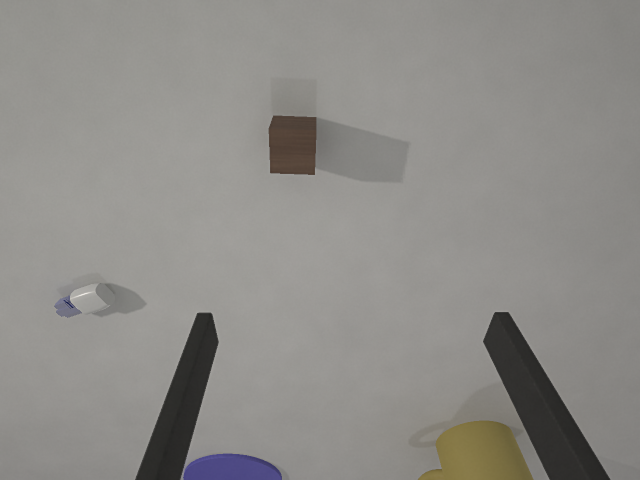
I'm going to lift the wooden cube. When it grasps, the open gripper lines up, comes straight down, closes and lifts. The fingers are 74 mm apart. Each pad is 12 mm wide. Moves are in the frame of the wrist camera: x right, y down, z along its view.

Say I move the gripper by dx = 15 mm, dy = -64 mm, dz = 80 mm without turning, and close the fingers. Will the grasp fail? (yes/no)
yes

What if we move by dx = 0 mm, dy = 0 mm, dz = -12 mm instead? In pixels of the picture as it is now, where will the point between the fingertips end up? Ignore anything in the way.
[357, 339]

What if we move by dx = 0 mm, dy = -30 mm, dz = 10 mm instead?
[349, 220]
